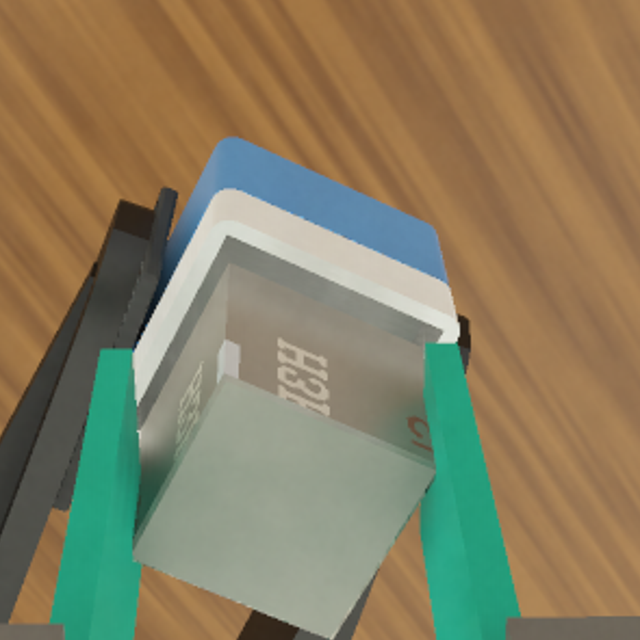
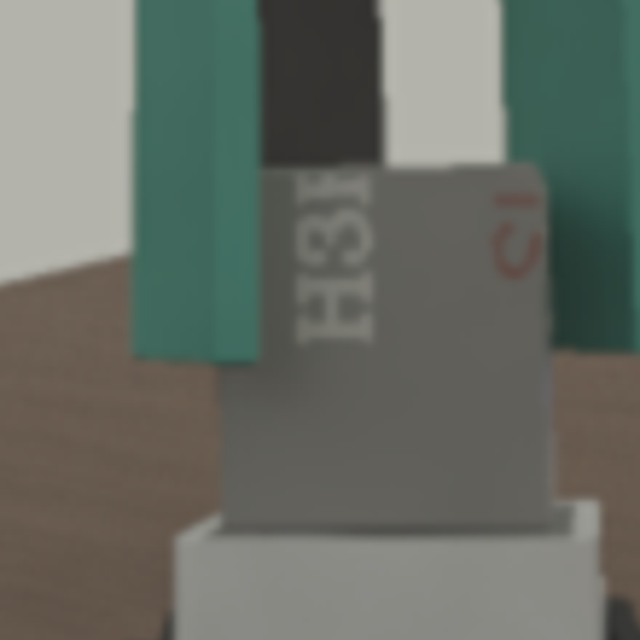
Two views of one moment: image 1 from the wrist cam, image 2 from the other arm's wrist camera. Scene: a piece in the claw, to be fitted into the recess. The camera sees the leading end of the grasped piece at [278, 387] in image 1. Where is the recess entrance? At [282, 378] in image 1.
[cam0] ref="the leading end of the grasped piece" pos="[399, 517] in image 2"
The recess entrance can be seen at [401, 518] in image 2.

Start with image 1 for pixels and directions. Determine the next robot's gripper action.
It's lined up and straight, so guide it straight in.
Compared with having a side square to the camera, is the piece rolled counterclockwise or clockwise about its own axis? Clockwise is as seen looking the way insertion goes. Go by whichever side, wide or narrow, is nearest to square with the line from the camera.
Clockwise
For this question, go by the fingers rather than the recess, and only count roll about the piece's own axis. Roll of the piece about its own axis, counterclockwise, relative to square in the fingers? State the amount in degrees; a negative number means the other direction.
-27
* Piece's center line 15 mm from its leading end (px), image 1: [279, 462]
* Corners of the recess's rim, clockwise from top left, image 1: [227, 234], [444, 330], [334, 511], [127, 425]
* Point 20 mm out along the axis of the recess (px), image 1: [285, 481]
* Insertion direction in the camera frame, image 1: [0.03, -0.47, 0.88]
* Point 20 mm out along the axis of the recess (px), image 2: [396, 237]
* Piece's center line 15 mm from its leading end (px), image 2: [395, 303]
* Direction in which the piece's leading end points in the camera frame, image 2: [0.02, 0.98, -0.18]
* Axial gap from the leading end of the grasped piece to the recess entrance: 0.2 mm
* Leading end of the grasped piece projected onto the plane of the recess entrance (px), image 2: [399, 520]
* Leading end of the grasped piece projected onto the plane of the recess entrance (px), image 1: [278, 386]
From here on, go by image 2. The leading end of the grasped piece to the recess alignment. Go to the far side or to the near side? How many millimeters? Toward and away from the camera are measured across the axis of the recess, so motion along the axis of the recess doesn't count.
1.0 mm to the far side
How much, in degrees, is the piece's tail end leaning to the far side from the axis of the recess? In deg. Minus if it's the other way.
0
